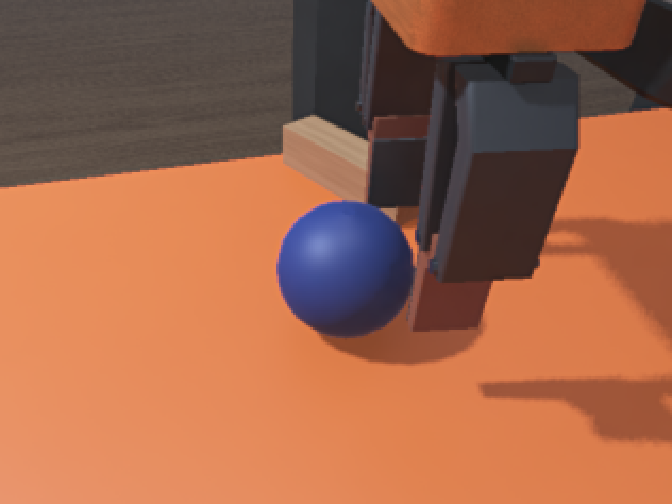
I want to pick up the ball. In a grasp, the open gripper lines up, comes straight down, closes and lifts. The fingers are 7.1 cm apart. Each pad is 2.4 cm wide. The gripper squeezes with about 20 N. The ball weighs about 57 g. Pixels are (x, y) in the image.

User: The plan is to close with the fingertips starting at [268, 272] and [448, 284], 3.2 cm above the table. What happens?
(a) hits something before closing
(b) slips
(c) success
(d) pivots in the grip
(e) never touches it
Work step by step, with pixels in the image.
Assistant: Way in: clear.
The fingers overlap it by 2.5 cm from their tips.
Width at the pads: 5.5 cm
Once gripped, the pads press on it about 10° from head-on.
Weight: about 57 g
Center of mass: [344, 268], 1.0 cm horizontally from the middle of where it's gripped
The pads can hold that.
Answer: c
